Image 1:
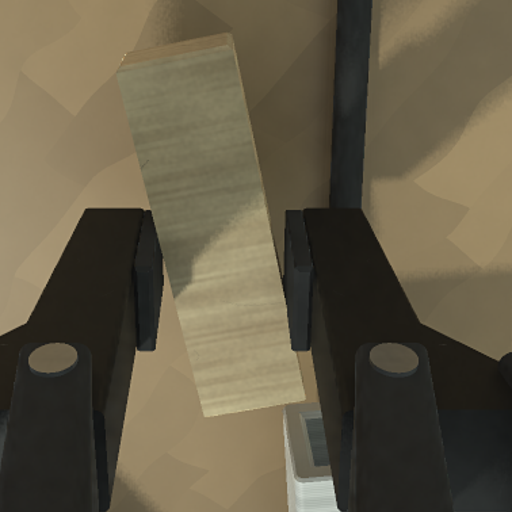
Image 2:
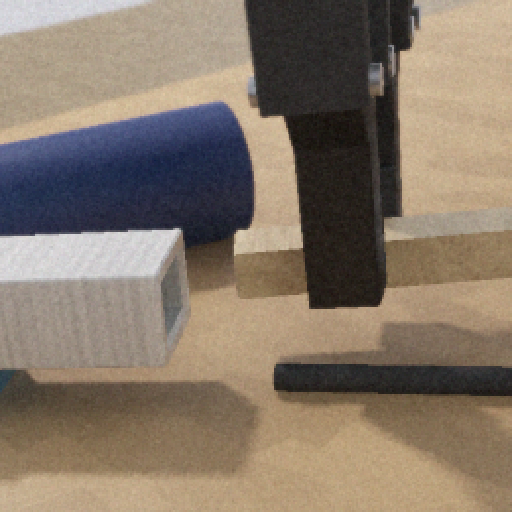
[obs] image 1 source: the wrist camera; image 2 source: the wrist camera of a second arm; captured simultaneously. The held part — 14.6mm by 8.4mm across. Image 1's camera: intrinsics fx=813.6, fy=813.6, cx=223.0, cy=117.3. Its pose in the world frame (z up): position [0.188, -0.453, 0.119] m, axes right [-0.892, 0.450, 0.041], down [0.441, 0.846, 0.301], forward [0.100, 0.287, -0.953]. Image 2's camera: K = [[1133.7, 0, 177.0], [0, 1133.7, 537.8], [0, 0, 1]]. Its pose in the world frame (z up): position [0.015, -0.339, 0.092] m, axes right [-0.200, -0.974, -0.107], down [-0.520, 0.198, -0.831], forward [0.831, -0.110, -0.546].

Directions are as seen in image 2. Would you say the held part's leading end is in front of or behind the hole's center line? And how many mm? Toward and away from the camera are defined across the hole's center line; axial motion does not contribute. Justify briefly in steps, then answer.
Image 2: leading end at [236, 264], hole at [175, 296]
Image 1: leading end at [254, 392], hole at [364, 433]
Let g be the gap along the axis, d the offset away from image 2's camera, and s the offset downward in image 2
s ≈ -5.3 mm
In image 2 it looks 11.5 mm out along the axis: 0.98 g + 0.22 d = 11.5
In image 1 it looks -15.8 mm across the axis (right is positive): -0.98 d + 0.17 s = -15.8
Solving: g = 8.3 mm, d = 15.2 mm
Final answer: behind, 15.2 mm
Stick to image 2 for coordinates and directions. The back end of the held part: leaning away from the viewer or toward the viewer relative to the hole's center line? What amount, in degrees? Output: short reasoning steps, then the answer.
If it were straight, the held part would be seen about 80° from end-on
It's seen about 87° from end-on
Its back end leans 87 - 80 = 7° away from the viewer, so its leading end points toward the viewer
Final answer: away, 7°
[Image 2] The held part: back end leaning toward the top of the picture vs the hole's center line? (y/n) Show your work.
Leading end at [236, 264]
30 mm back along its center line: [400, 250]
If it were straight, that would be at [401, 259]
The difference has a component of 8.7 px toward the top of the picture
At about 5.7 px/mm, that's 8.7 / 5.7 = 1.5 mm
Its back end leans asin(1.5 / 30) = 3° that way, so its leading end points toward the bottom of the picture
Final answer: yes
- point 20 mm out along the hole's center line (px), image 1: [362, 315]
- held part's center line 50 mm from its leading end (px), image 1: [179, 67]
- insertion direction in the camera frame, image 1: [0.07, 0.95, 0.30]
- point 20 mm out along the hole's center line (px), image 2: [289, 293]
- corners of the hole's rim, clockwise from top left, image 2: [181, 251], [187, 306], [169, 344], [162, 286]
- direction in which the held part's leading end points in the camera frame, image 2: [-0.99, 0.06, 0.11]
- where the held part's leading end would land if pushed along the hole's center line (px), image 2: [192, 266]
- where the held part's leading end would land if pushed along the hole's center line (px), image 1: [257, 440]
